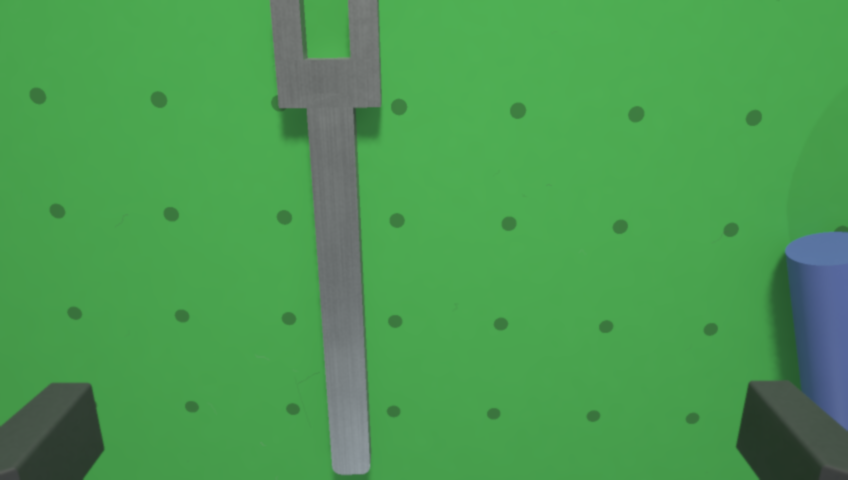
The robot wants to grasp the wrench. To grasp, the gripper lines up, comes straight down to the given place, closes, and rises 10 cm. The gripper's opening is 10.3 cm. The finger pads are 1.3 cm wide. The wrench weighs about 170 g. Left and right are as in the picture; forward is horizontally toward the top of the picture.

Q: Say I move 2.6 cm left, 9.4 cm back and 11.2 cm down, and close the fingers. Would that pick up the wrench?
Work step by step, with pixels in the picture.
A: Open fingertips: [213, 452] and [488, 451]
Their height above the table: 0.4 cm
Way in: clear.
The fingers overlap it by 0.4 cm from their tips.
Width at the pads: 1.3 cm
Once gripped, the pads press on it head-on.
Weight: about 170 g
Center of mass: [339, 239], 8.5 cm horizontally from the middle of where it's gripped
The pads can hold that.
Answer: Yes.

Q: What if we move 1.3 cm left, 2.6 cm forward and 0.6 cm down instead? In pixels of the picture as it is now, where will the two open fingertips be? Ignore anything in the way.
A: [5, 252] and [669, 251]

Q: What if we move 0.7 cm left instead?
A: [54, 418] and [698, 415]
